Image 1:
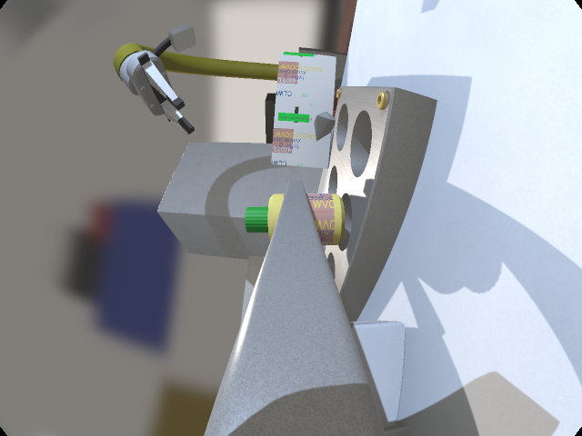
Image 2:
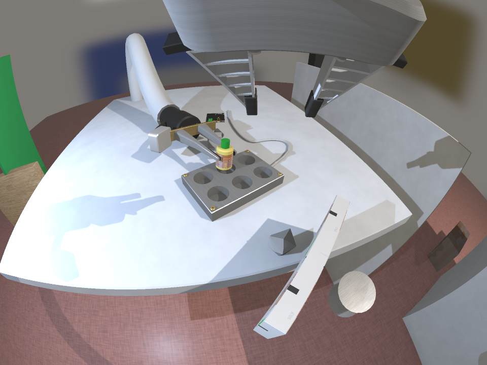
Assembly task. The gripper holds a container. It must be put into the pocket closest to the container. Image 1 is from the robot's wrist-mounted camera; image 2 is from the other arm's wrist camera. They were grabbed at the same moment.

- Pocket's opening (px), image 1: (343, 221)
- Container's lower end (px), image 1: (340, 219)
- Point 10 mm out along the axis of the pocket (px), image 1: (325, 220)
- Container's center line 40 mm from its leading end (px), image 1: (263, 219)
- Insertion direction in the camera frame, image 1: [1.00, 0.07, 0.02]
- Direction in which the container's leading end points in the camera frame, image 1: [1.00, 0.00, -0.02]
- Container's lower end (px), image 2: (223, 166)
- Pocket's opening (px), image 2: (226, 168)
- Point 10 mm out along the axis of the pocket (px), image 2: (226, 163)
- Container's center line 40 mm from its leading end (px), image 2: (225, 144)
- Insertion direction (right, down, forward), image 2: [-0.05, 0.76, 0.65]
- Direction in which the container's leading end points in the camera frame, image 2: [-0.11, 0.79, 0.61]
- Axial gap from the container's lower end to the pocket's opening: 2.8 mm
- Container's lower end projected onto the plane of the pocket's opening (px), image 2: (223, 167)
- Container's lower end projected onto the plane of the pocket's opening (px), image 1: (345, 219)
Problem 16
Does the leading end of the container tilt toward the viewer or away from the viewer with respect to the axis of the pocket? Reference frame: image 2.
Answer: Toward
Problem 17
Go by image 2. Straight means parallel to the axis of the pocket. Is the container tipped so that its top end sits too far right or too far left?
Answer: right
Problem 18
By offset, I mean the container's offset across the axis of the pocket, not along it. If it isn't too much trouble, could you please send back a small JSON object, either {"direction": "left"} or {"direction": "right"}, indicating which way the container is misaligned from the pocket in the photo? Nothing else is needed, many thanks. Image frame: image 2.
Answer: {"direction": "left"}
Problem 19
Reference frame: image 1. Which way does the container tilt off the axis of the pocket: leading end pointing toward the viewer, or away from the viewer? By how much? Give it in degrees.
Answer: Toward, 2 deg
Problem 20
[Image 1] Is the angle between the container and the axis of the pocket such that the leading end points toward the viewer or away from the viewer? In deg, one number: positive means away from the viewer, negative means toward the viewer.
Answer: -2
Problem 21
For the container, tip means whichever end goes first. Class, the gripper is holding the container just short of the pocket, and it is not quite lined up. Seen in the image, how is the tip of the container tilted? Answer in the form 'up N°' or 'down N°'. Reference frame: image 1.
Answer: up 4°
